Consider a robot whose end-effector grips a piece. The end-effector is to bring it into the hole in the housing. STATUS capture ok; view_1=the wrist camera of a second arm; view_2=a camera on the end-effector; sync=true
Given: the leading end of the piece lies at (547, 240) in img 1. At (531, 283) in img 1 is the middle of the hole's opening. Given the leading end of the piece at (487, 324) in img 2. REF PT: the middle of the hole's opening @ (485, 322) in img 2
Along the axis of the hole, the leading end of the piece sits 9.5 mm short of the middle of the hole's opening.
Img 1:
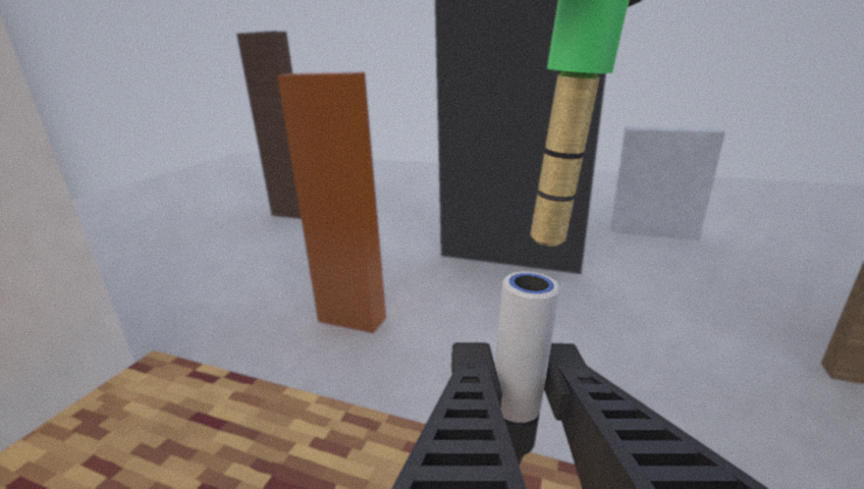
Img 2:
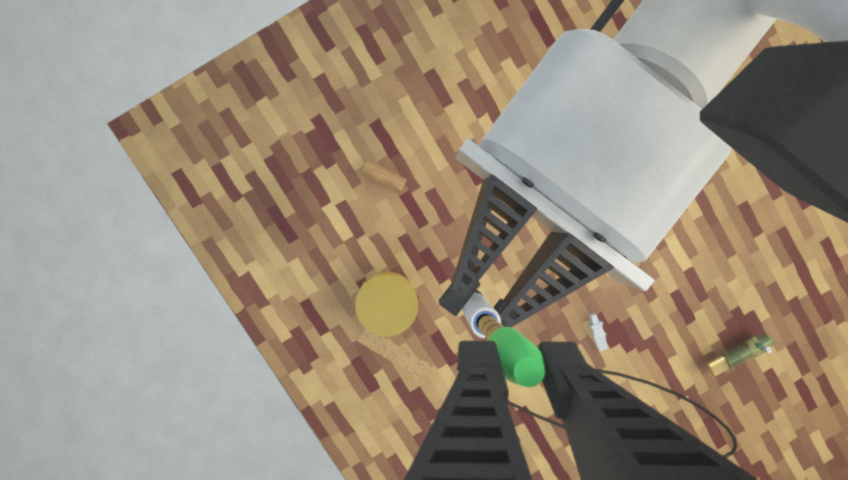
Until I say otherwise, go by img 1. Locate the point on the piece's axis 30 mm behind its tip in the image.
(579, 70)

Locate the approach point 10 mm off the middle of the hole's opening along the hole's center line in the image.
(537, 236)

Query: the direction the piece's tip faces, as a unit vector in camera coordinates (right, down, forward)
[-0.05, 0.90, 0.44]

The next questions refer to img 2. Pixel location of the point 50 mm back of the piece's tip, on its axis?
(525, 367)

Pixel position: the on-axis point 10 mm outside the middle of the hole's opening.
(490, 330)

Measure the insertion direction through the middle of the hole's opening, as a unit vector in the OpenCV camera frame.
[0.00, -0.06, 1.00]

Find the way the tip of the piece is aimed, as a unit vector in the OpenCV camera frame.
[0.00, 0.00, 1.00]

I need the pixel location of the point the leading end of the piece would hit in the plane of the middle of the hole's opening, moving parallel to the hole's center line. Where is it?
(483, 318)

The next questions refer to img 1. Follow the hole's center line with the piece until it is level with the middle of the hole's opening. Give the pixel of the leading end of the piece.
(540, 285)

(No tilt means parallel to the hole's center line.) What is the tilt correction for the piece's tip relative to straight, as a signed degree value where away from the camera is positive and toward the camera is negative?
-2°

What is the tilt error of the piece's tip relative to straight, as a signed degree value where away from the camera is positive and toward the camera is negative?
+2°

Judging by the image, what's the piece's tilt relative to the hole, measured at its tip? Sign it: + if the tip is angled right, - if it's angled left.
-2°

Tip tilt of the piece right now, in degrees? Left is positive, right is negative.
+2°

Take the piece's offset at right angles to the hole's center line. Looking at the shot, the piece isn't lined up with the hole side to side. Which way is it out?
Right

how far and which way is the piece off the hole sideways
2 mm right

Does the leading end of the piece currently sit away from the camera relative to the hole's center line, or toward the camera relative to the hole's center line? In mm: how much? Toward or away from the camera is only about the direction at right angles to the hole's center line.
0 mm

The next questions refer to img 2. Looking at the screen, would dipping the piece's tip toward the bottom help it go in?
No

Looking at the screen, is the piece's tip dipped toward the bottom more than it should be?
Yes
